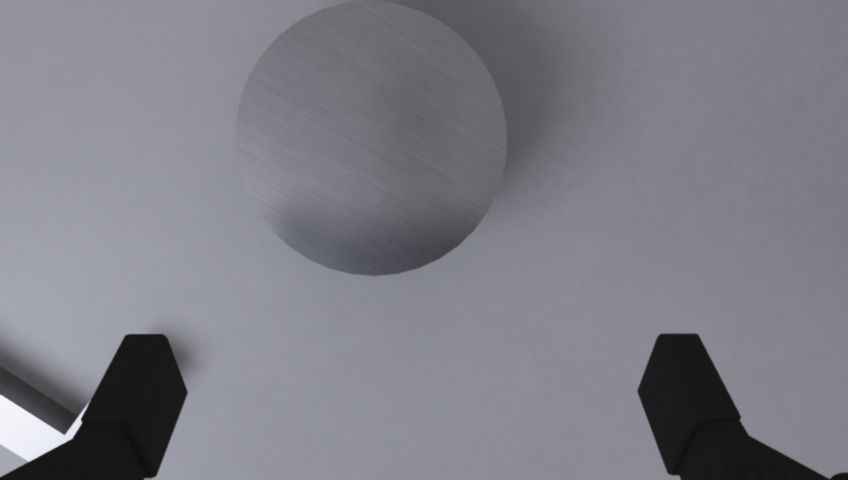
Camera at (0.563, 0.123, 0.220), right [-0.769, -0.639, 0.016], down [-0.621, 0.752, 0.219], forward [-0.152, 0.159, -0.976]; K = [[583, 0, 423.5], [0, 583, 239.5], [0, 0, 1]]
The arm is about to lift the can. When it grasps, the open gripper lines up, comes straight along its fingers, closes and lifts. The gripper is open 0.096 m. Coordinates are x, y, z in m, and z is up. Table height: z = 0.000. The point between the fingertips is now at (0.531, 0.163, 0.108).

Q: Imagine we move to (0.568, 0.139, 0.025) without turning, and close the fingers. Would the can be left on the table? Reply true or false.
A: false

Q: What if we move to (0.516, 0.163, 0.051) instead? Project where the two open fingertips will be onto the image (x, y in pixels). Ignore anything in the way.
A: (294, 312) and (607, 312)

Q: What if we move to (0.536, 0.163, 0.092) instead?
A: (190, 321) and (604, 321)

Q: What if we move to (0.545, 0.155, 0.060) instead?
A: (219, 240) and (562, 241)

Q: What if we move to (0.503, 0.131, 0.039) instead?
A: (394, 251) and (693, 251)
